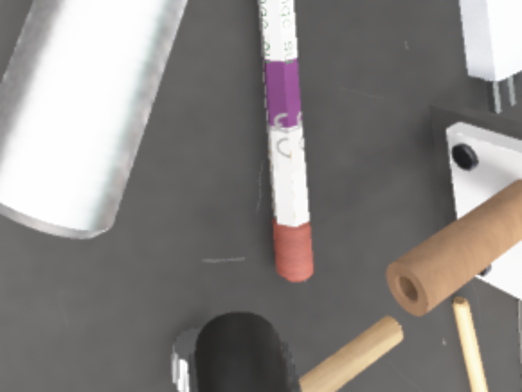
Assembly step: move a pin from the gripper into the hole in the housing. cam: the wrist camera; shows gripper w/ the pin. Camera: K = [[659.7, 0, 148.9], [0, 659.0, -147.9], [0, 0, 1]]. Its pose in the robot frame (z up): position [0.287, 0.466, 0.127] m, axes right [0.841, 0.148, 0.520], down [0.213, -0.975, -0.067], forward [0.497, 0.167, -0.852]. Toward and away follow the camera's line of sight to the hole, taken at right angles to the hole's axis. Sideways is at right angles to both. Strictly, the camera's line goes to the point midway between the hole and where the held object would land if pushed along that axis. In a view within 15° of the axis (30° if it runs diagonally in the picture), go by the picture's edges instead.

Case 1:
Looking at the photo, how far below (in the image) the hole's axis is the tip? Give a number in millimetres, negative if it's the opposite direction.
+3.8

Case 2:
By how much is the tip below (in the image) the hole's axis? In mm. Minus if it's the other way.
+3.8

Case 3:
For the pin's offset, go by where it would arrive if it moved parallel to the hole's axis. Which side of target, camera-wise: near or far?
Near.

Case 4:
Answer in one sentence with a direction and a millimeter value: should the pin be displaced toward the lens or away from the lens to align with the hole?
It should be displaced 3.4 mm away from the lens.

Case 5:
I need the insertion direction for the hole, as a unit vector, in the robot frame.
[0.95, 0.32, 0.00]

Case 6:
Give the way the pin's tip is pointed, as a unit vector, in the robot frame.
[0.95, 0.32, 0.00]

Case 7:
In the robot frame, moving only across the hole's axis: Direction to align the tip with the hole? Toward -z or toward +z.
-z

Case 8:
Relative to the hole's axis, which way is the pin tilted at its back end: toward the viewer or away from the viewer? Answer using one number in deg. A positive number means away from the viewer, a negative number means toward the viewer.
0

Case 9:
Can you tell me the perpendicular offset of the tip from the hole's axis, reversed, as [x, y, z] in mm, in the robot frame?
[0.0, 0.1, -5.1]
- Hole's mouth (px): (406, 288)
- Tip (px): (395, 326)
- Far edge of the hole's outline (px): (401, 292)
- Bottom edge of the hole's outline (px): (414, 300)
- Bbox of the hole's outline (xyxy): [397, 276, 416, 301]
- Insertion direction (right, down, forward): [0.84, -0.11, 0.52]
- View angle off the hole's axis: 52°
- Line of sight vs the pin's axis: 54°
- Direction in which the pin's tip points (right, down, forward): [0.84, -0.11, 0.52]

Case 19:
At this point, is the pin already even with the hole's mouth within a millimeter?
No
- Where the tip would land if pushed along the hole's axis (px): (428, 302)
